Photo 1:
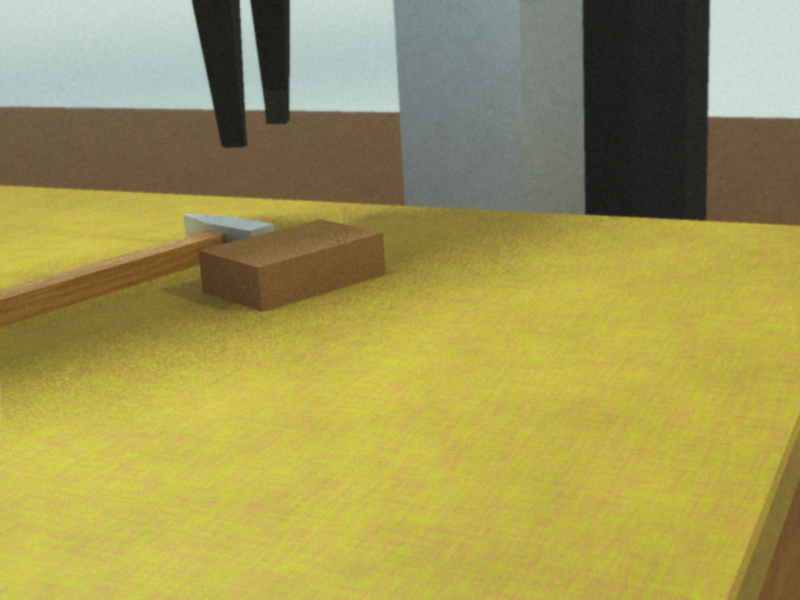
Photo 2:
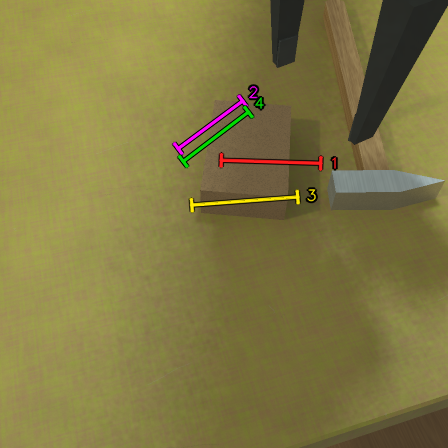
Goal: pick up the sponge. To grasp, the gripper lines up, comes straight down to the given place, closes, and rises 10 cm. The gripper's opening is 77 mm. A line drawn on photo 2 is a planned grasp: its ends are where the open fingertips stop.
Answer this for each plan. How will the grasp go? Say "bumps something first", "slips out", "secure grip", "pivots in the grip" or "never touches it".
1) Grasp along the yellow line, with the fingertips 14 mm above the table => secure grip
